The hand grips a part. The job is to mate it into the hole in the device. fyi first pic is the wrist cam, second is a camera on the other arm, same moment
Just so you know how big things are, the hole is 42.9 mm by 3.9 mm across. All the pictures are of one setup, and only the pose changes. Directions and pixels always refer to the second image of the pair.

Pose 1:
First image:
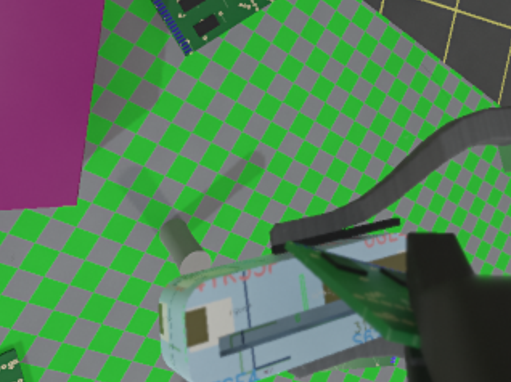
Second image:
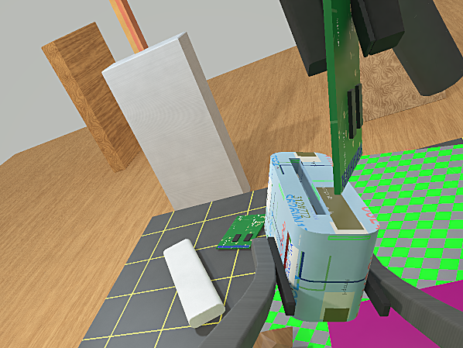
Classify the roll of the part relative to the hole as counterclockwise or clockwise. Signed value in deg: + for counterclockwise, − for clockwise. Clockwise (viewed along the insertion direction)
-25
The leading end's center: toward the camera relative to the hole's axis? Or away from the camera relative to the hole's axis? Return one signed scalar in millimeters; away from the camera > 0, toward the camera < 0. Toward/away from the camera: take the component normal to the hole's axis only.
-8.6
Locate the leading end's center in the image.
(350, 172)
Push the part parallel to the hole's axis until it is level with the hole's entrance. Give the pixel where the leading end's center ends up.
(345, 199)

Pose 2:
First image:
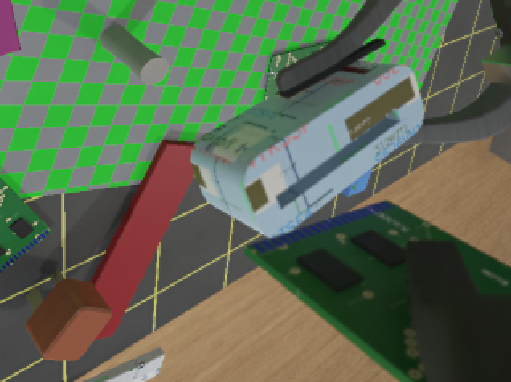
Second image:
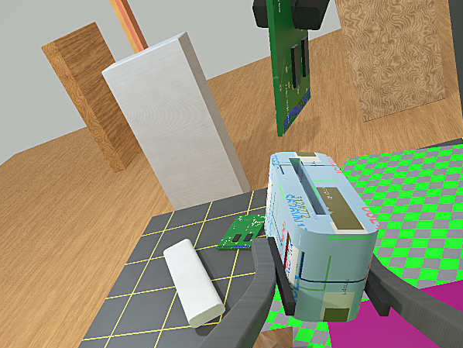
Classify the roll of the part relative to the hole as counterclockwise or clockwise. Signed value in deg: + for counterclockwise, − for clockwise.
-23
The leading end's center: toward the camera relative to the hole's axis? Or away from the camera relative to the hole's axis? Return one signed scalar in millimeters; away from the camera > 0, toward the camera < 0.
19.3
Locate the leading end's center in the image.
(296, 115)
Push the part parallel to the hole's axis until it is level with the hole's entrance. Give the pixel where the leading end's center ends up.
(290, 159)

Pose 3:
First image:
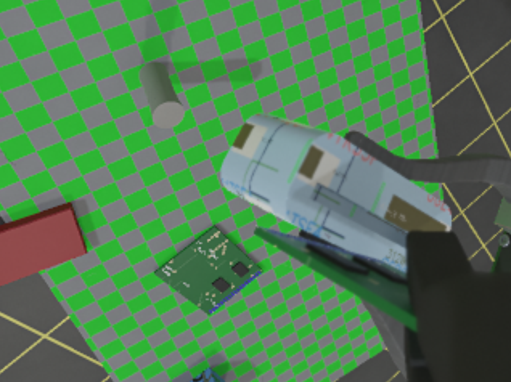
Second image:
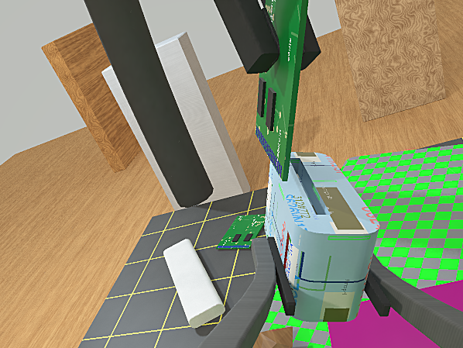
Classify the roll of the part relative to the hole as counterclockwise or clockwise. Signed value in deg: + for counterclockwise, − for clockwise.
6
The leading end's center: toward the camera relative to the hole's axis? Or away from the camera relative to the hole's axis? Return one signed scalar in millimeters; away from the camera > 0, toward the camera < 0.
12.4
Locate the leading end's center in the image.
(269, 155)
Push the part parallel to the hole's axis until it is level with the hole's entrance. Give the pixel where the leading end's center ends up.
(268, 164)

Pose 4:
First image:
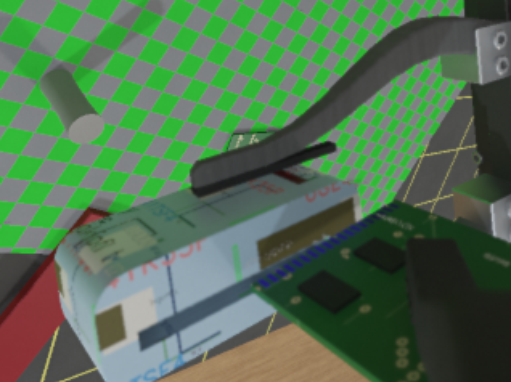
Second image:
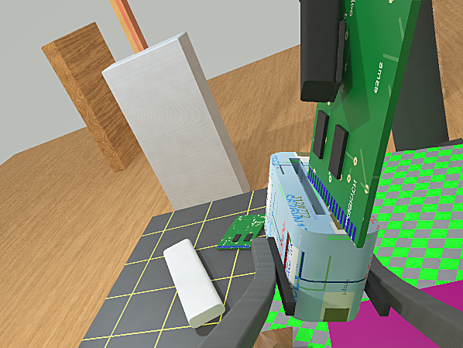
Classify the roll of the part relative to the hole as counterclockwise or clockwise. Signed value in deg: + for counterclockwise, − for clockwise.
4
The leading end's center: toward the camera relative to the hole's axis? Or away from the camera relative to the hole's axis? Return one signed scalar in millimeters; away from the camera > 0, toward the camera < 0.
-19.1
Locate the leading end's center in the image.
(330, 207)
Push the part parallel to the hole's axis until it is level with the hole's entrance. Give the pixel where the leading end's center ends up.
(329, 213)
